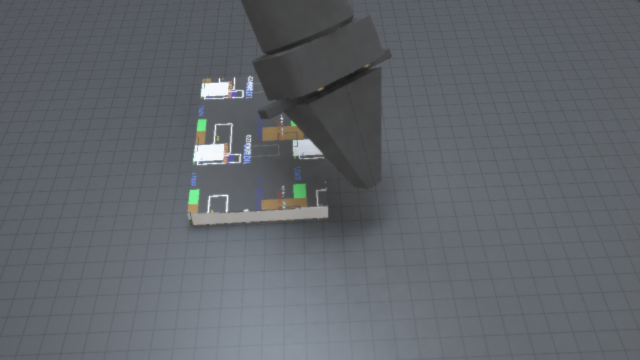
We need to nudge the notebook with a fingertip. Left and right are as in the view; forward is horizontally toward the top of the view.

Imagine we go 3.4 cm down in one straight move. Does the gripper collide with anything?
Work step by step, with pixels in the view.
Path of the gripper's tip: (368, 185) to (366, 219)
Height above the table: 2.6 cm to -0.8 cm
After 2.2 cm, a finger hits the table at (353, 209).
Answer: Yes.
